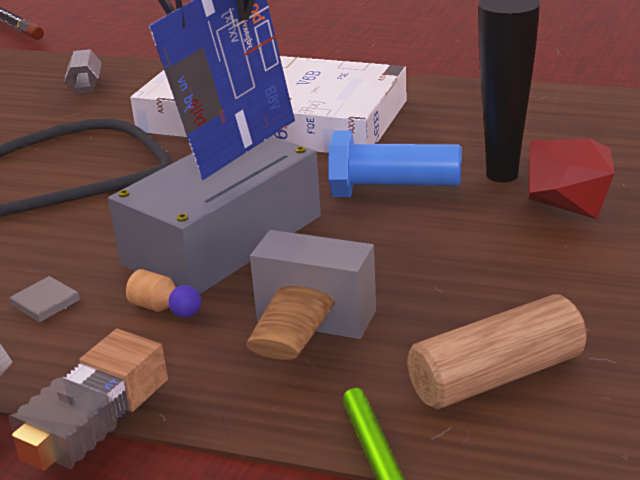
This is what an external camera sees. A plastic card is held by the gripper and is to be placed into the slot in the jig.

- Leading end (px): (249,150)
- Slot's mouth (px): (247,178)
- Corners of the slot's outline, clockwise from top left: (203,201), (284,155), (288,156), (207,203)
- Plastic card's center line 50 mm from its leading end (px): (224,64)
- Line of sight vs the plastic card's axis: 49.3°
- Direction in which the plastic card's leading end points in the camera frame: [0.16, 0.67, 0.73]
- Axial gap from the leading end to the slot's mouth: 13 mm
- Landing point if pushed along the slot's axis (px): (252,175)
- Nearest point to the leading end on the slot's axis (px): (244,152)
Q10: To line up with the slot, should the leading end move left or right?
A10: Left
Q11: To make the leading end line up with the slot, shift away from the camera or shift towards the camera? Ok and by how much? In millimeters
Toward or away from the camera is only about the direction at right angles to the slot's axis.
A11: Towards, 2 mm
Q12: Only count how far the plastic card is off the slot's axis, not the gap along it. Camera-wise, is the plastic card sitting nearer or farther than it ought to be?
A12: farther
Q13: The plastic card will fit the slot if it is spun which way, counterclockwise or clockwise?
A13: counterclockwise
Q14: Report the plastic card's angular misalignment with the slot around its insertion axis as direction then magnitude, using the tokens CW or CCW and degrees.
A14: CW 13.5
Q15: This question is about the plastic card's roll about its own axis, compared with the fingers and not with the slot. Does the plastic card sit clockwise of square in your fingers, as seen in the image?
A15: No
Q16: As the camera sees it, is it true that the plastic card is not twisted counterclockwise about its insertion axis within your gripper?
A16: No
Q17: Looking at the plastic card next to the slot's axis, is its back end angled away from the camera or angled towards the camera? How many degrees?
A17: Towards, 15.3°
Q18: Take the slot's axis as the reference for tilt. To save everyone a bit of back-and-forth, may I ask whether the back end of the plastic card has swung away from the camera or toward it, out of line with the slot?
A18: Toward
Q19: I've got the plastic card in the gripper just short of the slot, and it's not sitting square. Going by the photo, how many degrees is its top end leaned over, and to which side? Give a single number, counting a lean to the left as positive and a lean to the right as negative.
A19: 7.7°
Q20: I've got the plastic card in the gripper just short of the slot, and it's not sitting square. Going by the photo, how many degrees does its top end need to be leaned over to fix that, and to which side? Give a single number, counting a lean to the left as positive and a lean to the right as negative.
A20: -7.7°
